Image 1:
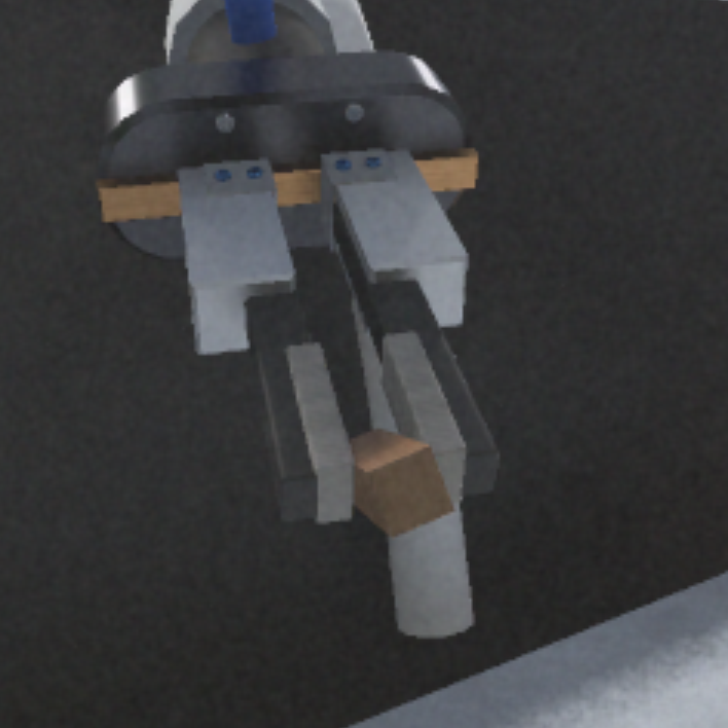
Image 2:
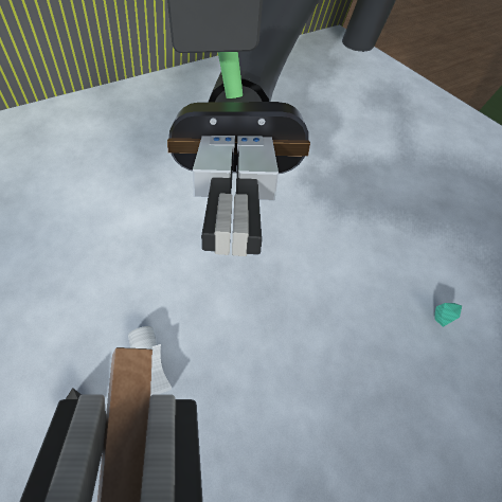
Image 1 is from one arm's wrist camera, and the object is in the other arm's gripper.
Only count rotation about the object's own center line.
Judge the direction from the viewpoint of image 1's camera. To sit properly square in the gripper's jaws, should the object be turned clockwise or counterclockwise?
Clockwise
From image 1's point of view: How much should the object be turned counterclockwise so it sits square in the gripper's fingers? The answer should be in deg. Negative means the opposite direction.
-14
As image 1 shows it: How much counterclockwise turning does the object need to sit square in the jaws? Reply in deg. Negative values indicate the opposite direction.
-14
